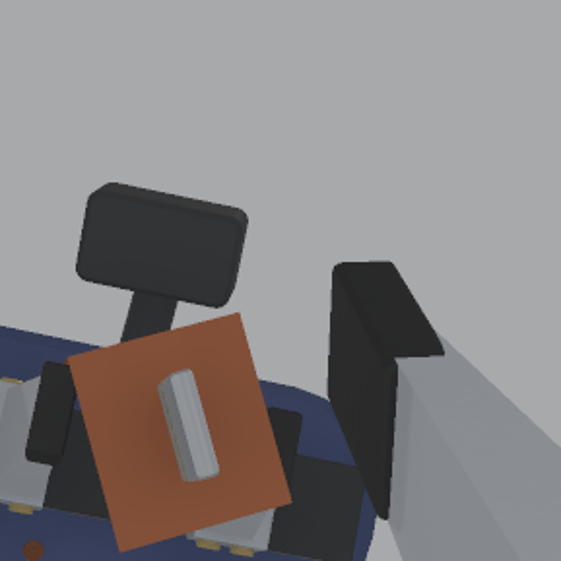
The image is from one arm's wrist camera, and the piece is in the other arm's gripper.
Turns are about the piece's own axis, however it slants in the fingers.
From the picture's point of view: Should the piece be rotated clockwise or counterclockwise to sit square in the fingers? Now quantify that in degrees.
clockwise, 27°

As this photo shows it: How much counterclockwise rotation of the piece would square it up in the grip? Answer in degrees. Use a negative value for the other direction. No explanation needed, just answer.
-27

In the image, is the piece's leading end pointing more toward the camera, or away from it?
toward

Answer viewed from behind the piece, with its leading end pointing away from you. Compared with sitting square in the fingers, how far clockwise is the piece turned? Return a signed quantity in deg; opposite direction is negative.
+27
